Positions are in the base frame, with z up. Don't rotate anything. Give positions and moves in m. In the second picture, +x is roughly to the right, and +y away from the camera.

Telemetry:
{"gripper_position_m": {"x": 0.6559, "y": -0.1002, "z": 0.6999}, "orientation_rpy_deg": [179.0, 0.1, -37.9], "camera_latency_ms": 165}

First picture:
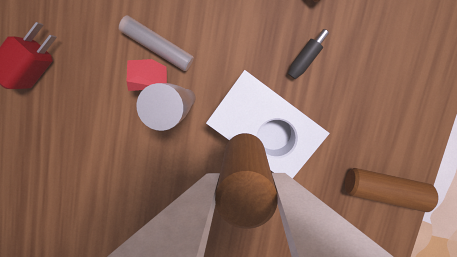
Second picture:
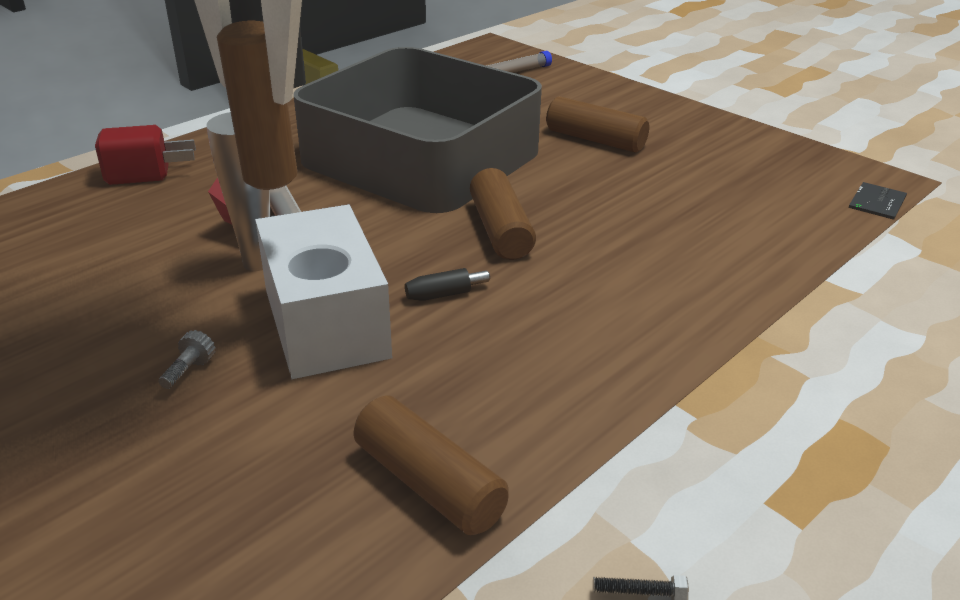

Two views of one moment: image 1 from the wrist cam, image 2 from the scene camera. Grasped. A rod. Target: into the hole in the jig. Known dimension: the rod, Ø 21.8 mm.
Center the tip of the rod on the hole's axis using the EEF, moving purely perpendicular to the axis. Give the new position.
{"x": 0.6725, "y": -0.1131, "z": 0.6999}
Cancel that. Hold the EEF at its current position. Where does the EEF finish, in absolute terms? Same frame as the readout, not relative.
{"x": 0.6559, "y": -0.1002, "z": 0.6999}
